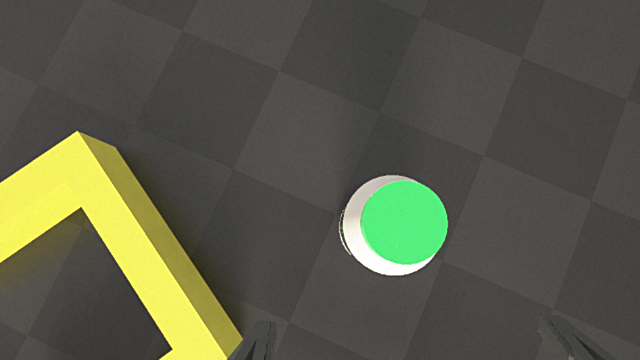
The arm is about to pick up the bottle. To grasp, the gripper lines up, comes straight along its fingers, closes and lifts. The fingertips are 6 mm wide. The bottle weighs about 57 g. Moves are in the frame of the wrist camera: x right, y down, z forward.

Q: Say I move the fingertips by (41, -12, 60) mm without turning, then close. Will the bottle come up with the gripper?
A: No

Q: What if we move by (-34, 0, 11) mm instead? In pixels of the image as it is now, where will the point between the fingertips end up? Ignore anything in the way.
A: (296, 313)

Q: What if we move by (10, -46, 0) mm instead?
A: (441, 174)

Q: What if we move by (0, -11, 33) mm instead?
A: (389, 266)

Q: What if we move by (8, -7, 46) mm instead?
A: (403, 268)

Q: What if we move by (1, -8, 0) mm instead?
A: (411, 299)

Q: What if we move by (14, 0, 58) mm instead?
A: (411, 278)

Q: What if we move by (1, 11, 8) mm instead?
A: (403, 351)

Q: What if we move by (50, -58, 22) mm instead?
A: (535, 141)
